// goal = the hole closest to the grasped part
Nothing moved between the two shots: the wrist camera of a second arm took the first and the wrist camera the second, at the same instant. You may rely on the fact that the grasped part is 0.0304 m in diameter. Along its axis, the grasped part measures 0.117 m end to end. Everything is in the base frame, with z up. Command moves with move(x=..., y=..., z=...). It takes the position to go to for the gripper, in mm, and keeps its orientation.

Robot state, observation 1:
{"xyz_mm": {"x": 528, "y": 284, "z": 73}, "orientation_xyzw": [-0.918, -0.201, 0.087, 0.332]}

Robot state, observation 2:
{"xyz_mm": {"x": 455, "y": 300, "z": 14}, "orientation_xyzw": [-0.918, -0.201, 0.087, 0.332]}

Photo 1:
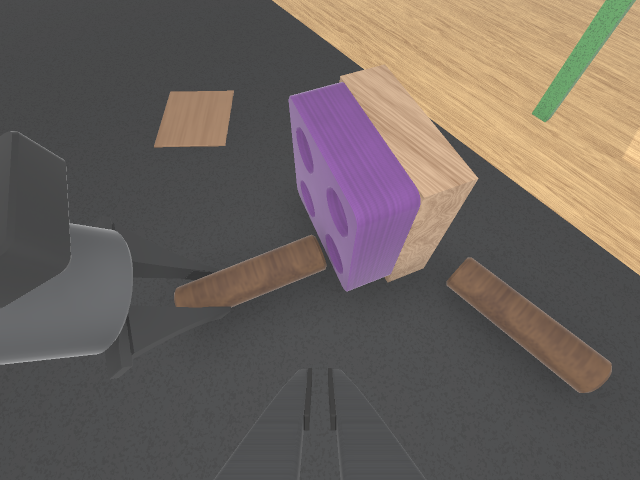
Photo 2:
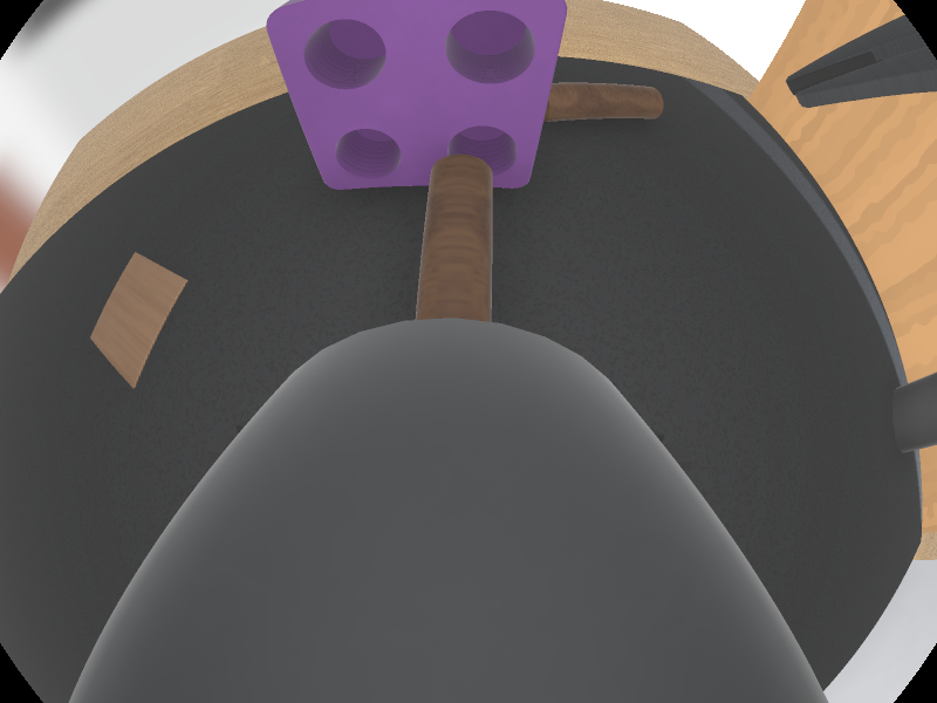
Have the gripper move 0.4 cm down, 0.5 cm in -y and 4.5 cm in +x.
move(x=500, y=295, z=10)
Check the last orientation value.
[-0.918, -0.201, 0.087, 0.332]
